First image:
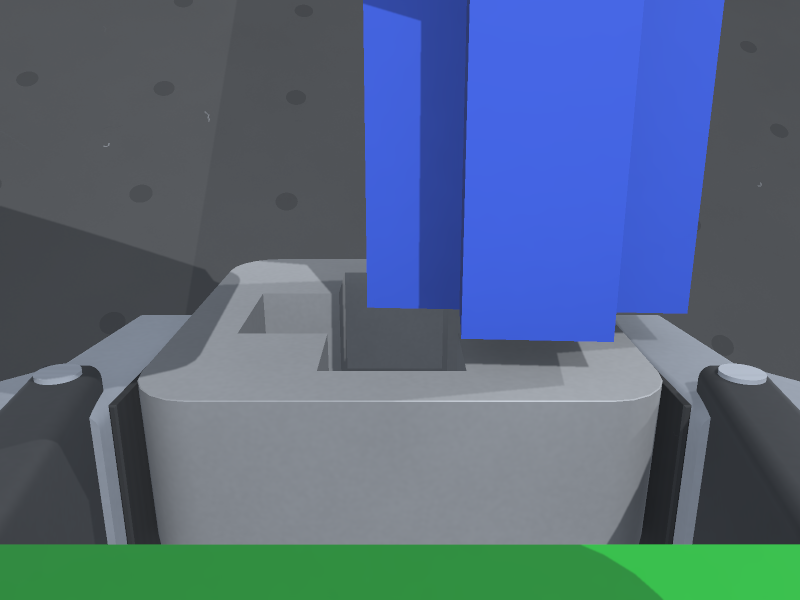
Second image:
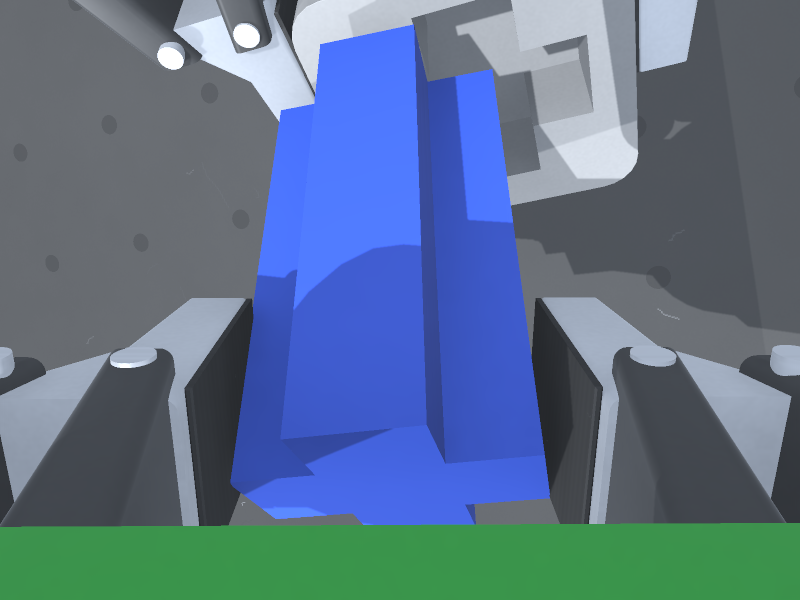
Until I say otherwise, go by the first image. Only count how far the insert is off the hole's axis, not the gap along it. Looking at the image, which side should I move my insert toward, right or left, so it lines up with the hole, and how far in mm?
Left, 17.4 mm
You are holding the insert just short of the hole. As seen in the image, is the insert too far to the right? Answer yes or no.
Yes
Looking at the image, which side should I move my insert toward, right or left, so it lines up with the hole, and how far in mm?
Left, 17.4 mm
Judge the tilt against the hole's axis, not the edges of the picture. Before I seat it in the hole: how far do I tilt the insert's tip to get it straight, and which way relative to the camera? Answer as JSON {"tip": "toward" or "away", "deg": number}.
{"tip": "away", "deg": 3}
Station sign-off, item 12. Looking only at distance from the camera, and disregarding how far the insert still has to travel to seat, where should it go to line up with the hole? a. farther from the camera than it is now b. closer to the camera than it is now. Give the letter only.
a
